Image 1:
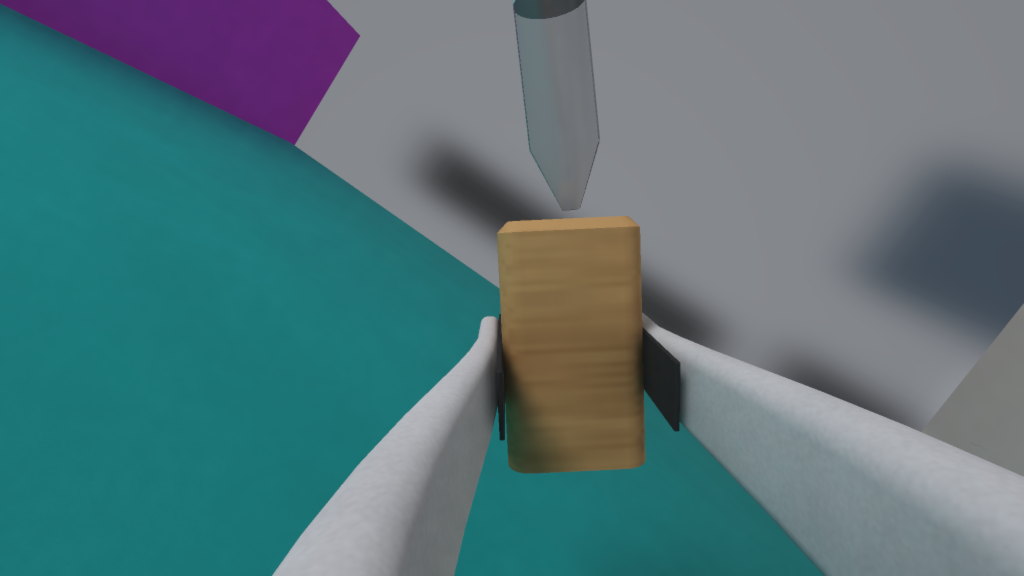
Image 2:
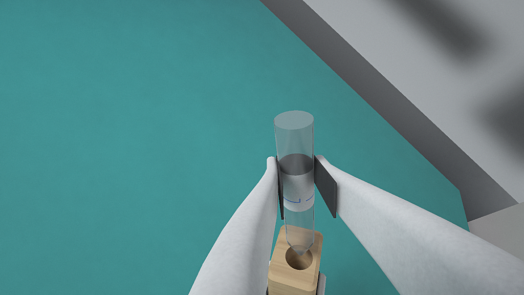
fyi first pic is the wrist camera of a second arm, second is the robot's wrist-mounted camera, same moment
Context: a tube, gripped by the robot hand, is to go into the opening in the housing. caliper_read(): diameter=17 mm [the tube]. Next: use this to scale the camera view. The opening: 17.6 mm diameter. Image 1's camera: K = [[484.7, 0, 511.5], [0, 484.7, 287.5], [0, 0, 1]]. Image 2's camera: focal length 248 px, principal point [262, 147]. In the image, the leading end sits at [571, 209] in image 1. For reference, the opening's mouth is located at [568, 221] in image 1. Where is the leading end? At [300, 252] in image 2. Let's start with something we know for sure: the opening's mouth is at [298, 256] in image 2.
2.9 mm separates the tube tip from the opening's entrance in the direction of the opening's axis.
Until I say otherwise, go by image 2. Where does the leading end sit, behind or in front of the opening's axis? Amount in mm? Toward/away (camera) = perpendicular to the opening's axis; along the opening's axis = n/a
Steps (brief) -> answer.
Image 2: leading end at [300, 252], opening at [298, 256]
Image 1: leading end at [571, 209], opening at [568, 221]
Let g be the gap along the axis, d the offset away from image 2's camera, and s the offset to the right in image 2
s ≈ 1.1 mm
In image 2 it looks 2.7 mm out along the axis: 0.54 g + 0.84 d = 2.7
In image 1 it looks 2.8 mm out along the axis: 1.0 g - 0.04 d - 0.01 s = 2.8
Solving: g = 2.9 mm, d = 1.4 mm
So: 1.4 mm behind

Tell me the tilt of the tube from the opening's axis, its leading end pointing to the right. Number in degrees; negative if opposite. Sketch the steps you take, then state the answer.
Leading end at [300, 252]
50 mm back along its center line: [297, 196]
If it were straight, that would be at [305, 196]
The difference has a component of 7.2 px to the left
At about 1.92 px/mm, that's 7.2 / 1.92 = 3.8 mm
Its tail end leans asin(3.8 / 50) = 4° that way, so its leading end points to the right
So: 4

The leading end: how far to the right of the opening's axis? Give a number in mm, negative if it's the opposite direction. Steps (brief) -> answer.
Leading end at [300, 252], opening at [298, 256]
Gap along the axis ≈ 2.9 mm
Pushed straight in, it lands at [300, 255]
Its miss has a component of 1.7 px to the right
Scale that way ≈ 1.58 px/mm
Offset = 1.7 / 1.58 = 1.1 mm
So: 1.1

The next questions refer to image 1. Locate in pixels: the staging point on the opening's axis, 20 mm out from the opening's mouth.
[565, 136]

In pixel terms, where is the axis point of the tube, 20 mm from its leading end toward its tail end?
[562, 125]

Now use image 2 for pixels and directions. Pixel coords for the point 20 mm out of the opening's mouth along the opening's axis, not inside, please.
[300, 237]

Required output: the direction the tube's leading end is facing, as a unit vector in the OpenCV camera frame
[0.12, 0.82, 0.55]

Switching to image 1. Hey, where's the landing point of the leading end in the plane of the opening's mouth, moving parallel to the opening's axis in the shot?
[571, 221]

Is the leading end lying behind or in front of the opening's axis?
behind

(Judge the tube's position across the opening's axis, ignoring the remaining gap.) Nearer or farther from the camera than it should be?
farther
